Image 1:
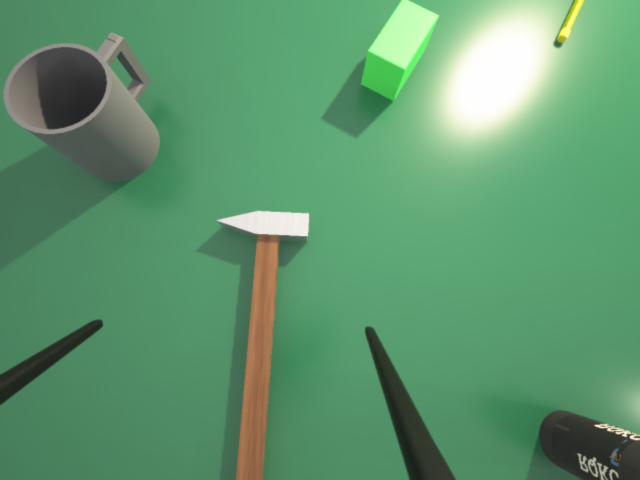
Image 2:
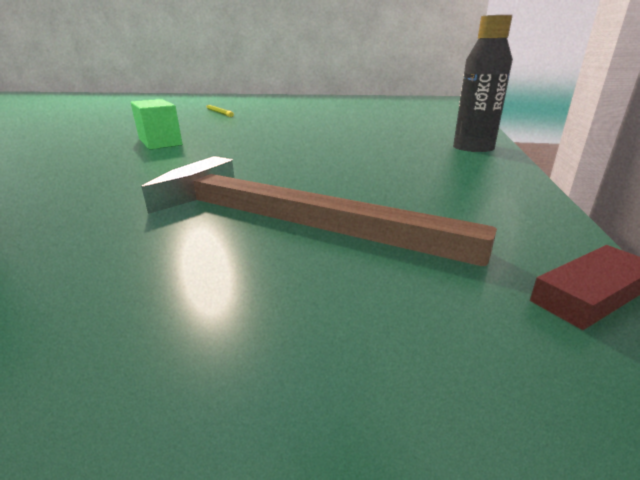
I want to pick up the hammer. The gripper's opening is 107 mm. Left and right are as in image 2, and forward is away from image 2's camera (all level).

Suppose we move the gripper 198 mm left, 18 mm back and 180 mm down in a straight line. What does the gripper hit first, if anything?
The mug
